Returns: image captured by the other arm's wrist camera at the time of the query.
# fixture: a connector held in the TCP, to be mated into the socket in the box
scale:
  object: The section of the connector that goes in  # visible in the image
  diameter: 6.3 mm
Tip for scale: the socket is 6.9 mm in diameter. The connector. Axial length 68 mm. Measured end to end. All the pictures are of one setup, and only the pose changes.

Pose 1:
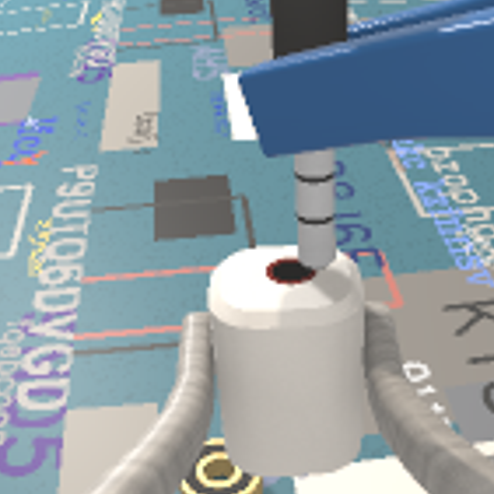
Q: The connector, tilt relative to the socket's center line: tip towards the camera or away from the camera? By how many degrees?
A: 0.0°
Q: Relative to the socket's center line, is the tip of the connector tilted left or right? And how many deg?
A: 0.0°

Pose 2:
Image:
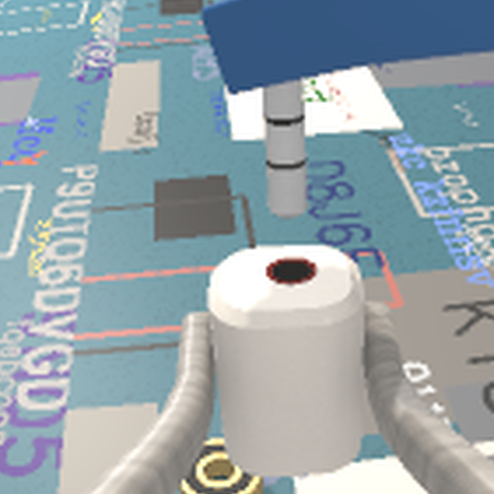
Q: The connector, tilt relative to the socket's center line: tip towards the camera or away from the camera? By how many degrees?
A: 0.0°
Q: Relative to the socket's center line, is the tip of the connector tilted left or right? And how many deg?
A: 0.0°

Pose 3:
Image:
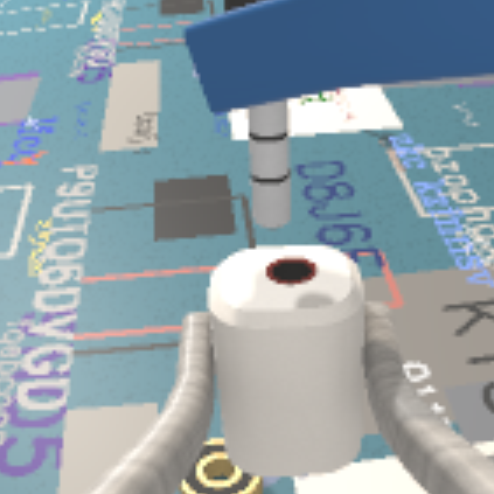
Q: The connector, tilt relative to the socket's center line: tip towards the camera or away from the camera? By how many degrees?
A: away, 4.3°
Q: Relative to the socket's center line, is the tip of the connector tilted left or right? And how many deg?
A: left, 0.8°

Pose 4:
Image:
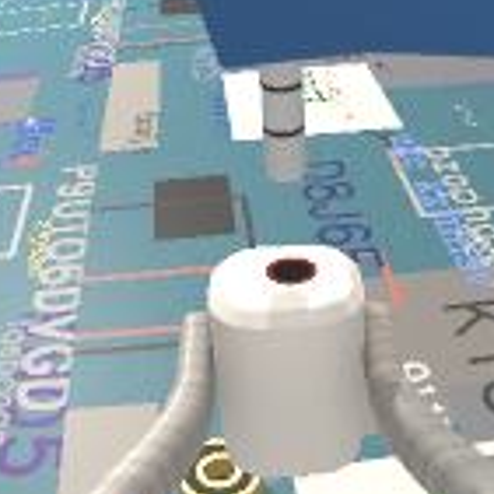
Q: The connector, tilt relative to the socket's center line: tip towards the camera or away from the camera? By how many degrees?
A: away, 8.8°
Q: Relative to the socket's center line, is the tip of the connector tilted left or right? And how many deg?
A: right, 0.3°

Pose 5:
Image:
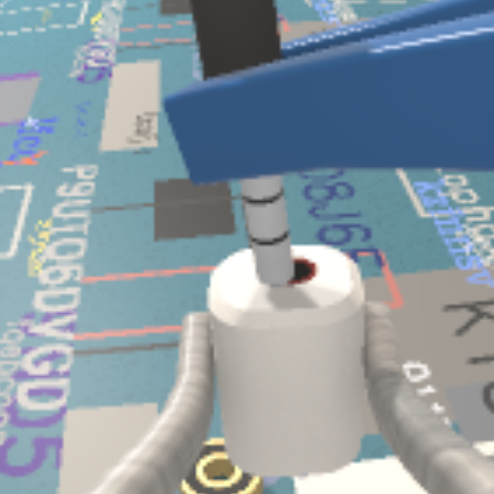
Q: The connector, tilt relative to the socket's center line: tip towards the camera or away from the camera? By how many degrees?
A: away, 4.6°
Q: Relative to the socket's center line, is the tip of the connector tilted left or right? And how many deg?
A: right, 4.7°
